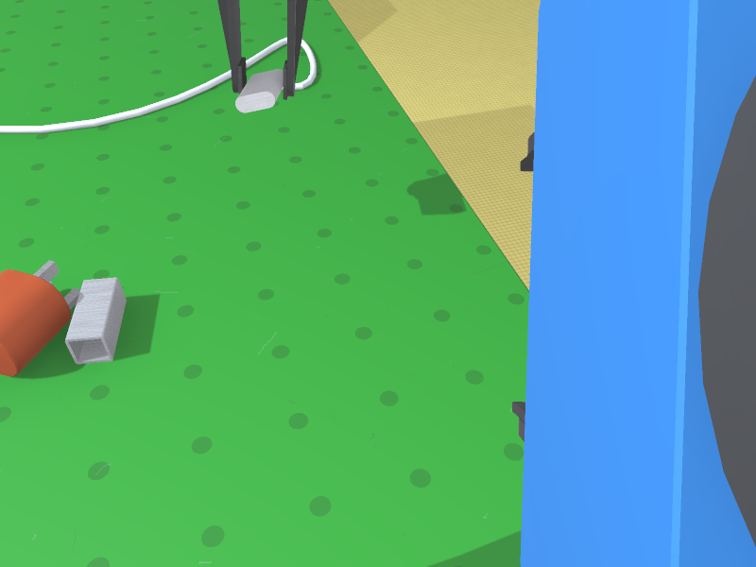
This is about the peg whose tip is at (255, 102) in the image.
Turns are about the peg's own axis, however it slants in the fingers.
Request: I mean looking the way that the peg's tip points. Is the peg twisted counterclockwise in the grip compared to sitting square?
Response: no
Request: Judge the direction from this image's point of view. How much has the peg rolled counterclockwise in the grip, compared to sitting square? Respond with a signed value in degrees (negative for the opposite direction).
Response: 17
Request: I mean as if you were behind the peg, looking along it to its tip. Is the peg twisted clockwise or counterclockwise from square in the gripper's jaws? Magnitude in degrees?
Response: 17° clockwise
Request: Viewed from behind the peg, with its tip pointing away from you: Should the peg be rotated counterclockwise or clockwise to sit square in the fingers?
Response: counterclockwise
